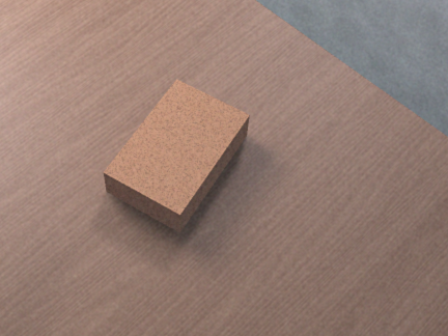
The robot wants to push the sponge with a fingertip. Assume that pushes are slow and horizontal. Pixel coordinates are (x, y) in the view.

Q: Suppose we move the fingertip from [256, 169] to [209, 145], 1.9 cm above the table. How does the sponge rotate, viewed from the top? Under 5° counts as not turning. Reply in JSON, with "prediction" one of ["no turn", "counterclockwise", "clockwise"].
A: {"prediction": "counterclockwise"}
